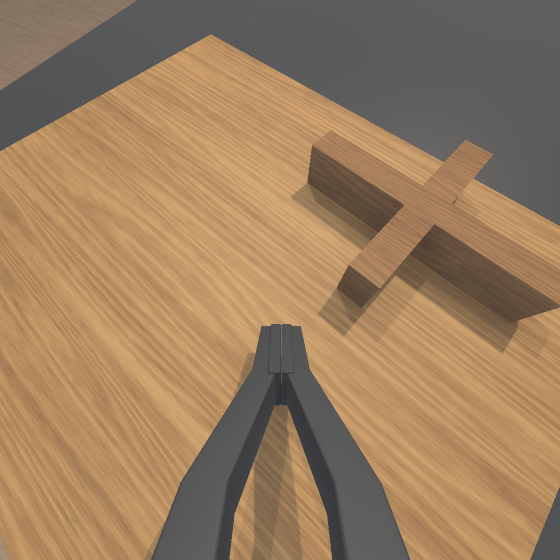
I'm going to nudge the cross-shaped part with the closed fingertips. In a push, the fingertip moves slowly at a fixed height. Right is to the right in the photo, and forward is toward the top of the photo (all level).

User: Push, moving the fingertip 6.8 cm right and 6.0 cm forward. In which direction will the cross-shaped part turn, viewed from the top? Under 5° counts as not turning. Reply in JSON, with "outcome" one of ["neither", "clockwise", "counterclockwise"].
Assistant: {"outcome": "neither"}

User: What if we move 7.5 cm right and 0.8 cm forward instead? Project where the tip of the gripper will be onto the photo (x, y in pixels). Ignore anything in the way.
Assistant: (415, 326)

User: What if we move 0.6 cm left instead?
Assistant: (270, 340)
